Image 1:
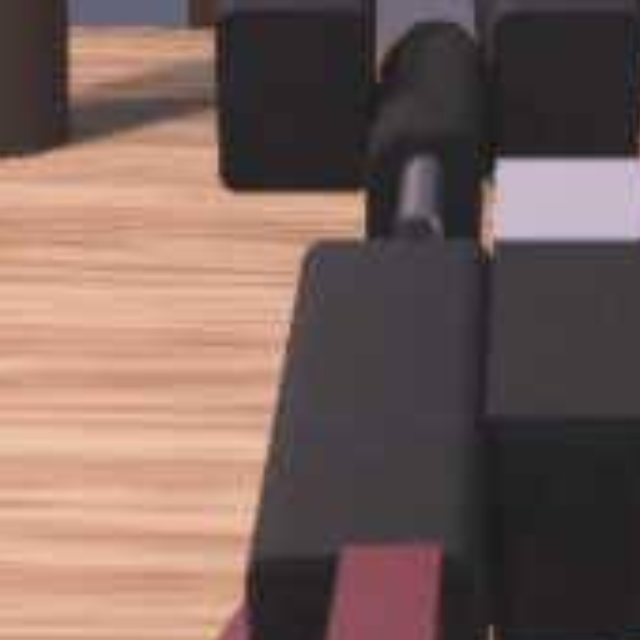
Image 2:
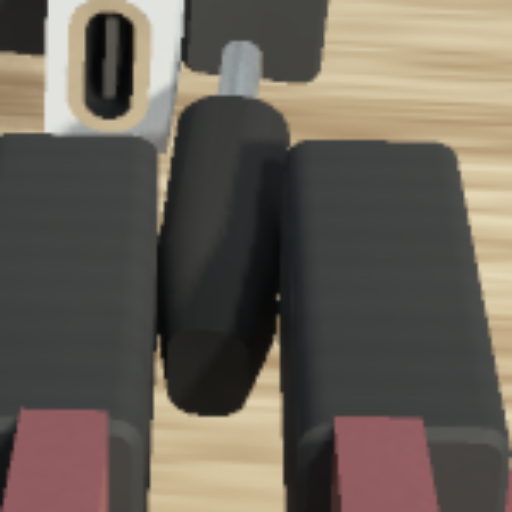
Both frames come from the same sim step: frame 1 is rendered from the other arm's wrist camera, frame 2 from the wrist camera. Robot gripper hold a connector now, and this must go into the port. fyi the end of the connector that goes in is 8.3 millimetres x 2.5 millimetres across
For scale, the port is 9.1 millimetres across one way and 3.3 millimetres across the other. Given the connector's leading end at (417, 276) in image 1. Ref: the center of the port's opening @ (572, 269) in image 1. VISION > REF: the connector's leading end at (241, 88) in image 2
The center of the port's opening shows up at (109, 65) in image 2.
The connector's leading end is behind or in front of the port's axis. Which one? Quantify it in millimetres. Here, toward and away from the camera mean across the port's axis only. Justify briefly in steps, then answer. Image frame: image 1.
Image 1: tip at (417, 276), port at (572, 269)
Image 2: tip at (241, 88), port at (109, 65)
Let g be the gap along the axis, d the offset away from image 1's camera, and s the offset to the right in image 1
s ≈ -8.8 mm
In image 1 it looks -0.3 mm out along the axis: 0.55 g - 0.84 d - 0.05 s = -0.3
In image 2 it looks -0.3 mm out along the axis: 0.63 g + 0.77 d + 0.13 s = -0.3
Solving: g = 0.1 mm, d = 1.0 mm
=> behind, 1.0 mm
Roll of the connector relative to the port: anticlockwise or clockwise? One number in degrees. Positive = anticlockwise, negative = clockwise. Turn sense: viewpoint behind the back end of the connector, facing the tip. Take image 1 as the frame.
3
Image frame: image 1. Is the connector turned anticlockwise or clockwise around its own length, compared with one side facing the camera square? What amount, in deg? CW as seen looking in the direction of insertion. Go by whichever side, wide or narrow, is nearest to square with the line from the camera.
clockwise, 3 degrees
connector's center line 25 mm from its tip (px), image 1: (437, 69)
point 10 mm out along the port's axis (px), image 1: (571, 178)
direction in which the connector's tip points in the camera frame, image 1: [0.00, 0.43, -0.90]
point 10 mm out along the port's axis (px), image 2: (88, 165)
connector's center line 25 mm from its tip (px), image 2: (207, 367)
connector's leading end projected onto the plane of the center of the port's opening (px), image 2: (241, 86)
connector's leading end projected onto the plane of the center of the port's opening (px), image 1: (417, 278)
